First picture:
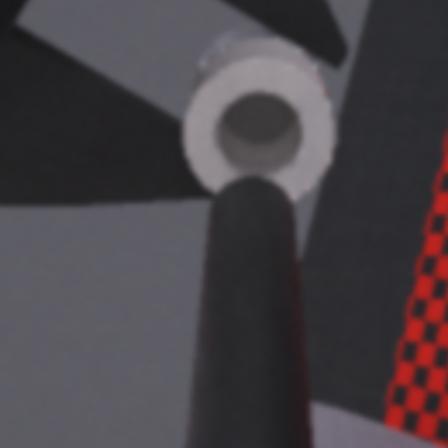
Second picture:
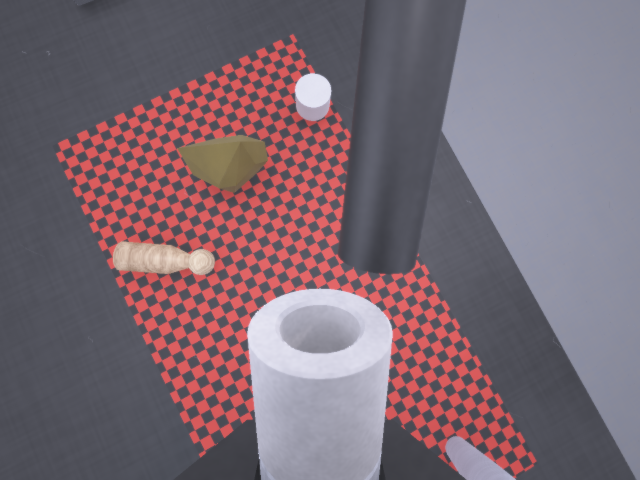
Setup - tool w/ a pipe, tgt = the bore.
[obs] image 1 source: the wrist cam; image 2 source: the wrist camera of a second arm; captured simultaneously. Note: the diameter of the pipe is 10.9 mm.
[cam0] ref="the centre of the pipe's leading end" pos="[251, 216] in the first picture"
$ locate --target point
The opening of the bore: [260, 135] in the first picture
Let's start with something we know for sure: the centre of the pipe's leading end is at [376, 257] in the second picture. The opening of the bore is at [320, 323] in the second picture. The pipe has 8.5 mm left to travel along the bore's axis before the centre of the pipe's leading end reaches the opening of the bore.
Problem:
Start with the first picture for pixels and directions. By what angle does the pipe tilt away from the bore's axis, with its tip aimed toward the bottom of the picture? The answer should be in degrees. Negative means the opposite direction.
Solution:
-5

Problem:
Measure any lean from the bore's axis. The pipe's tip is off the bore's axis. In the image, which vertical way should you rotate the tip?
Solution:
Down
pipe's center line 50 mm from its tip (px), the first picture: [249, 427]

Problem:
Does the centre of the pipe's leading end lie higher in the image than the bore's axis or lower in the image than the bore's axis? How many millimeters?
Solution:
lower, 8.7 mm

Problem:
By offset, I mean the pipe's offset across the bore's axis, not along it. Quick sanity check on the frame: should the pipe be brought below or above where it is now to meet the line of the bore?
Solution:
Above
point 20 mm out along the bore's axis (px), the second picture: [320, 182]

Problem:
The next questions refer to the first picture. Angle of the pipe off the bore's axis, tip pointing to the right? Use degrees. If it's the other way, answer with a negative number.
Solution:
0
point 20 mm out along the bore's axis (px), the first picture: [261, 171]
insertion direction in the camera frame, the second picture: [0.00, 0.93, 0.37]
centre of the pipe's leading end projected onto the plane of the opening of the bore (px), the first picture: [251, 198]
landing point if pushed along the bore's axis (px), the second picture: [372, 308]
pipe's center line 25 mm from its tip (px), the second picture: [405, 60]

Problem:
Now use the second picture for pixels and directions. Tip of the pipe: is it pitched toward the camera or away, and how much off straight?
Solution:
Toward, 3°

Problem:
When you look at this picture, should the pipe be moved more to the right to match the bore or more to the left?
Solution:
left

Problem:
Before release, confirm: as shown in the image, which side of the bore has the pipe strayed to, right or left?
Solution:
Right
